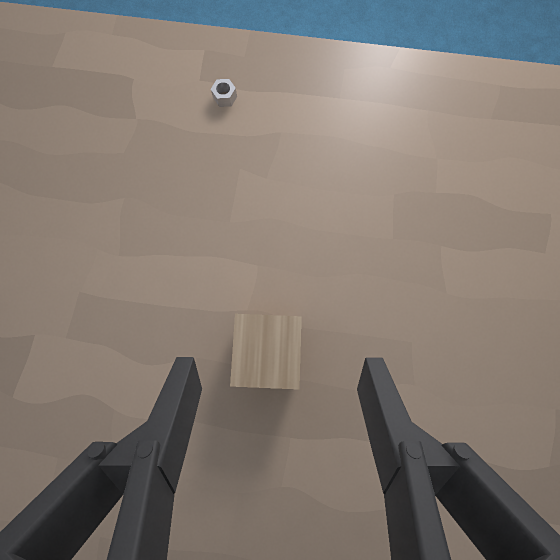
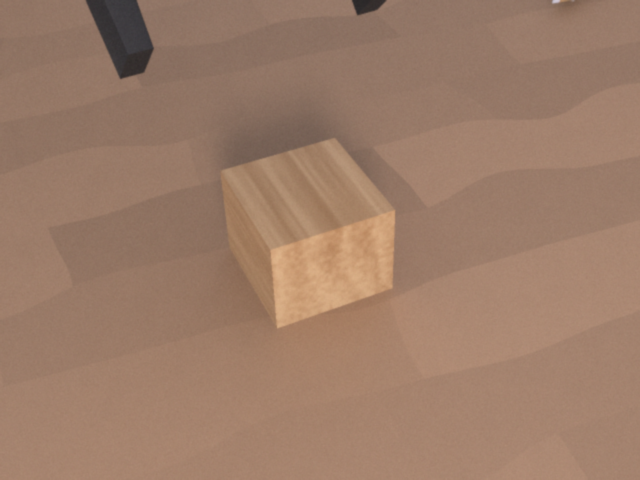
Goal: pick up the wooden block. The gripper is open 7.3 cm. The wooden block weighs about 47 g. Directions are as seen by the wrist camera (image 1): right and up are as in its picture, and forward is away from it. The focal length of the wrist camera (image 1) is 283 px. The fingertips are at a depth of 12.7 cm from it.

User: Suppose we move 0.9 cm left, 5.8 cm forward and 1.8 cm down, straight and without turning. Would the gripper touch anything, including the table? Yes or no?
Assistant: No

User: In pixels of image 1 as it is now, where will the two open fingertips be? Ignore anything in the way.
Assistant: [210, 372] and [322, 372]

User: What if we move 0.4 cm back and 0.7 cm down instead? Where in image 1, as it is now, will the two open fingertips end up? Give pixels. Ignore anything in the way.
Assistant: [195, 392] and [363, 393]

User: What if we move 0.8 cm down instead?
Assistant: [198, 392] and [360, 392]

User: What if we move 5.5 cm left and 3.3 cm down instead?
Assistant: [76, 447] and [238, 448]
